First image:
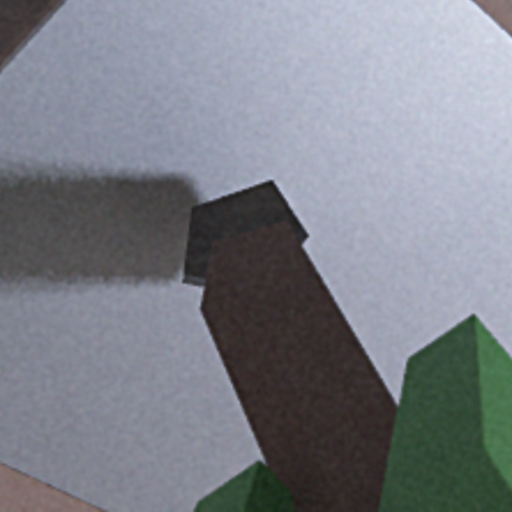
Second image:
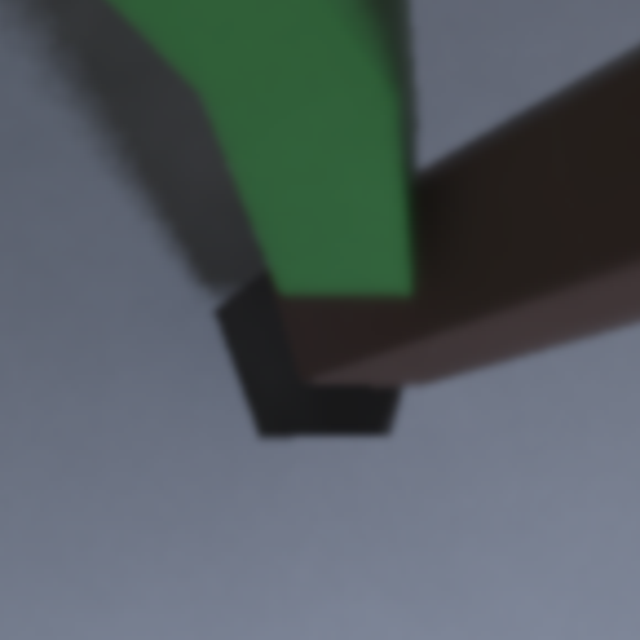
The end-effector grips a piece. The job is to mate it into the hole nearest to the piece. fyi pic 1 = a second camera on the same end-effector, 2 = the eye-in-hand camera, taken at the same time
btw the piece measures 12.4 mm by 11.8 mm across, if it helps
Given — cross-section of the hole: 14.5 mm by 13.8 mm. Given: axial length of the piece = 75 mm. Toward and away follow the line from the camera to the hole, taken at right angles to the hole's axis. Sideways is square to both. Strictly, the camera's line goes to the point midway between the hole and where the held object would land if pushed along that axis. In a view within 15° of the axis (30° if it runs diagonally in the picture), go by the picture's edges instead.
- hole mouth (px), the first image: (243, 241)
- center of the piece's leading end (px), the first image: (257, 274)
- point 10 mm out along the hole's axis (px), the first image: (271, 285)
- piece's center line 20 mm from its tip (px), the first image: (316, 388)
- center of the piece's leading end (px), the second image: (362, 302)
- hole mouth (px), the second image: (322, 345)
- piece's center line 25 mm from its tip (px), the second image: (471, 255)
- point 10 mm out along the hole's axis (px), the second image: (365, 330)
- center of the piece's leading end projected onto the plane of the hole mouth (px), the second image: (321, 317)
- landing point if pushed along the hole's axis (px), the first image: (231, 232)

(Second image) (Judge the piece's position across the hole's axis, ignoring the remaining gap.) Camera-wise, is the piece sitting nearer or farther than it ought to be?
farther

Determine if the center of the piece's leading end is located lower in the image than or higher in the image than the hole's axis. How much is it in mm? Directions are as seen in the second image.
higher, 1.7 mm

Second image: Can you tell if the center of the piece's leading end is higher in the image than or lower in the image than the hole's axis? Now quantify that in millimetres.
higher, 1.7 mm

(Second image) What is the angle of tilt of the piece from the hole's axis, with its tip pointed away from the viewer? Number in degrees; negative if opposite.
3

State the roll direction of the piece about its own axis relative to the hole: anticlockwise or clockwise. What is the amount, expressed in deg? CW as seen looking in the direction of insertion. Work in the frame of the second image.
clockwise, 3°

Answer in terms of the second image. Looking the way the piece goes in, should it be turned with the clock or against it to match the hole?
Against it

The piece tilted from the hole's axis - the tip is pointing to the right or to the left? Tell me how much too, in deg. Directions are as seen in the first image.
right, 2°
